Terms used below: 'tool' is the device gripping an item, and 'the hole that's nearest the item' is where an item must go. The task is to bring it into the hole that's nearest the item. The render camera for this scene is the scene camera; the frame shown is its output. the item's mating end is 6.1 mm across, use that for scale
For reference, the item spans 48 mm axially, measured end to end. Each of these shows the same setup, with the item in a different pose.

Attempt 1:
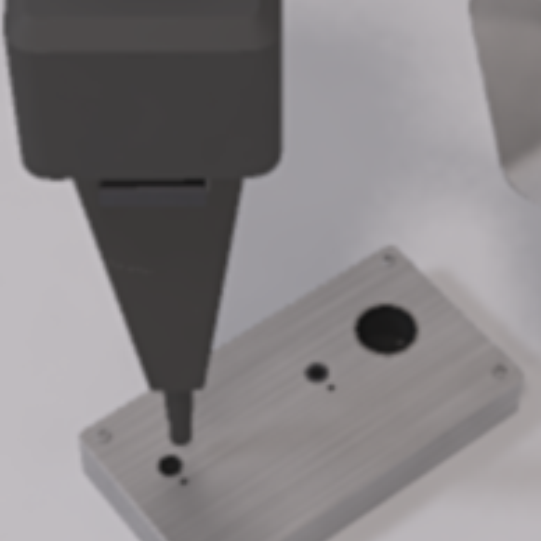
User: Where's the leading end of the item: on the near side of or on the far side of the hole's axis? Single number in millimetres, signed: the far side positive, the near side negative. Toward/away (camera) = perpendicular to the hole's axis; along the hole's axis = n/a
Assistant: 2
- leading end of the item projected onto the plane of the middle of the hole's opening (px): x=182, y=456

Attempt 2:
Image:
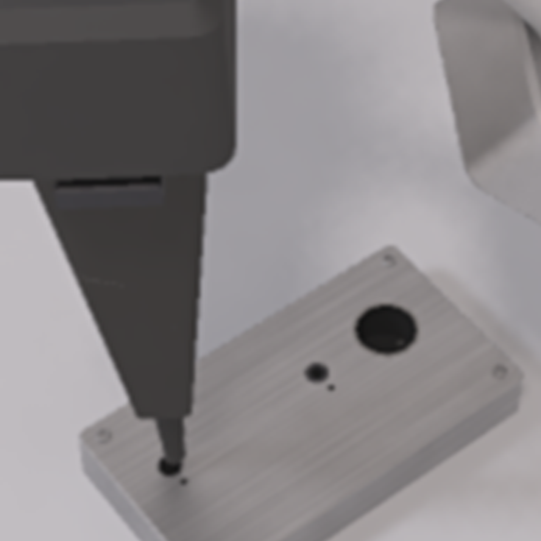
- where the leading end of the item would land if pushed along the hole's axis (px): x=175, y=465

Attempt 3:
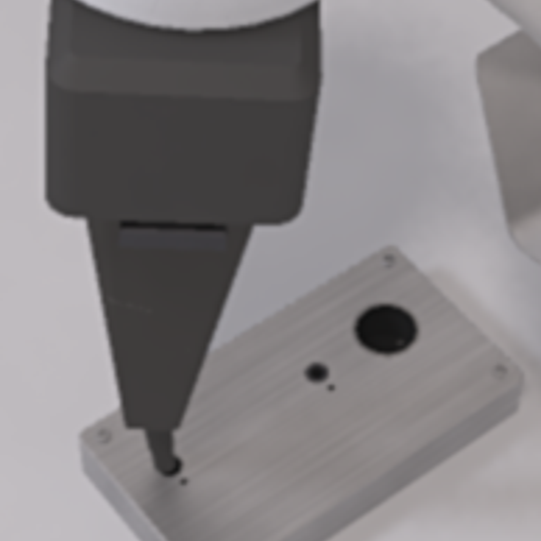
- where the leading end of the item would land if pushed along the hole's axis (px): x=164, y=465

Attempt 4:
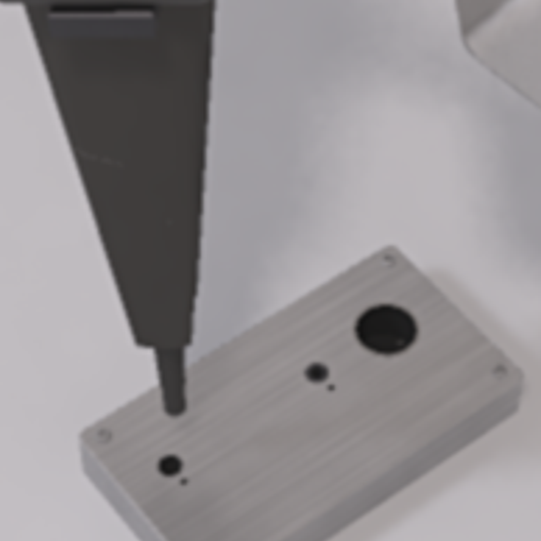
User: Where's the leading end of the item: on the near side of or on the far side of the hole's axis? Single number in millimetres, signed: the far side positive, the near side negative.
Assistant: 3
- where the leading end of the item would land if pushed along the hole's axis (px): x=178, y=454

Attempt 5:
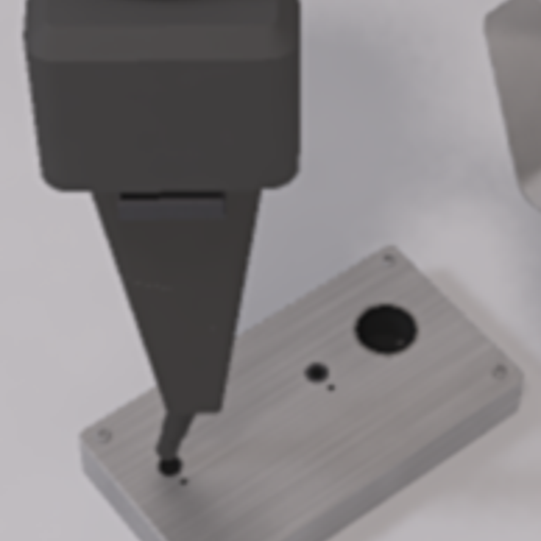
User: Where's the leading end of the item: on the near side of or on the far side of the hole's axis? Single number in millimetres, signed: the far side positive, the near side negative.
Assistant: 1
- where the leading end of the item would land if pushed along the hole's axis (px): x=167, y=461

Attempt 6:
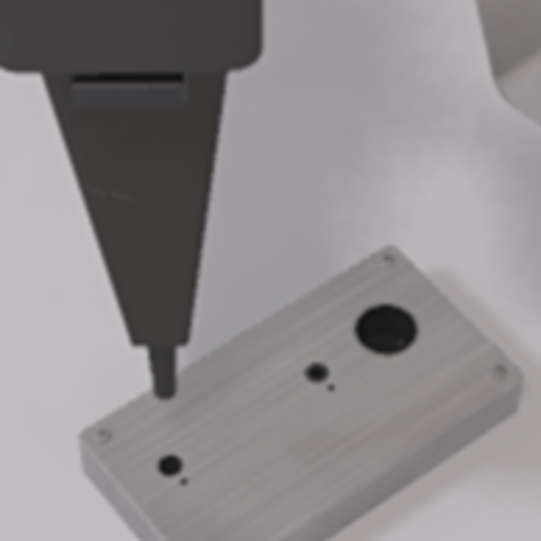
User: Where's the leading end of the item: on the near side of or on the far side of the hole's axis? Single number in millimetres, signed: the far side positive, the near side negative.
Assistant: 0
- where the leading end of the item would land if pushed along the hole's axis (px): x=170, y=465

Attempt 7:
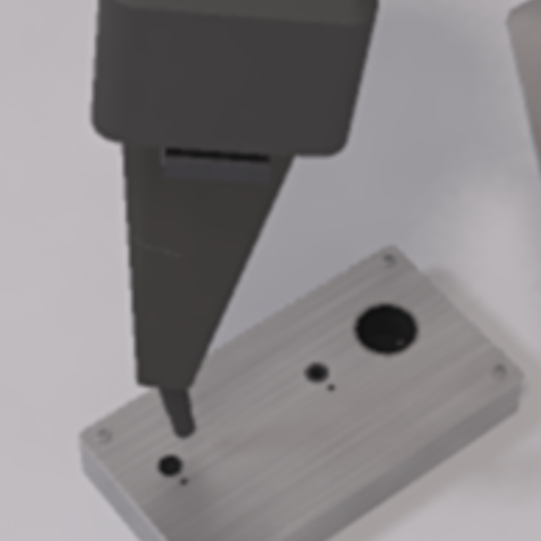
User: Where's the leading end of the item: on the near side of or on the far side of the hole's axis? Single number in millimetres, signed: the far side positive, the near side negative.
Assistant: 4
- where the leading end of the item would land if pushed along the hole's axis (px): x=186, y=452

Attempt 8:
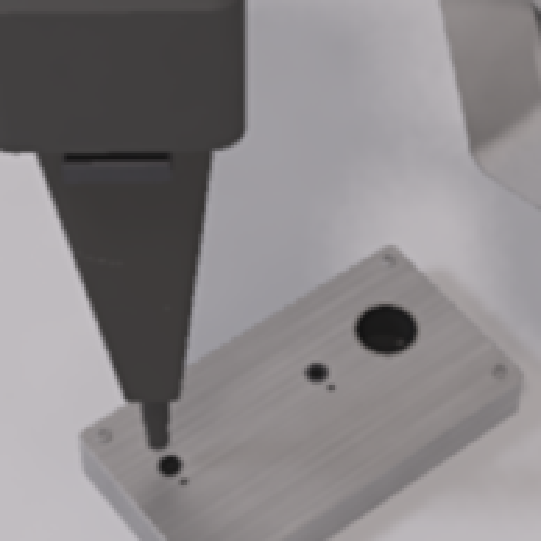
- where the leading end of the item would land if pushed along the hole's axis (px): x=160, y=466
